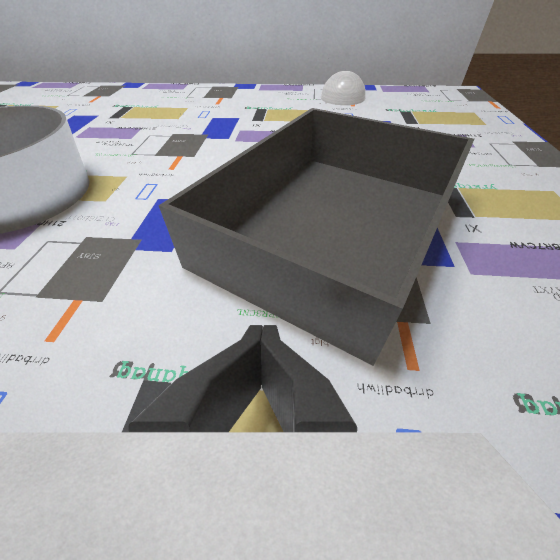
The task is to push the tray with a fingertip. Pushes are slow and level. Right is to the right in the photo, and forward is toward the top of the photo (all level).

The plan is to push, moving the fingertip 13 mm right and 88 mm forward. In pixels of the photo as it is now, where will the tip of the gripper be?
(287, 232)

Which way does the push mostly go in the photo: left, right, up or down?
up

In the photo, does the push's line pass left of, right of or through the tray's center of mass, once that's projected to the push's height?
Left of it

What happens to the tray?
It slides, and turns clockwise by about 10° (seen from above).

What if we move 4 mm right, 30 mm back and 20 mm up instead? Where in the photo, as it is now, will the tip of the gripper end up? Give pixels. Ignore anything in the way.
(269, 397)

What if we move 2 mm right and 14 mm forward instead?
(268, 323)

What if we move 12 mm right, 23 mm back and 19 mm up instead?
(290, 377)

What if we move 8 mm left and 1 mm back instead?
(247, 350)
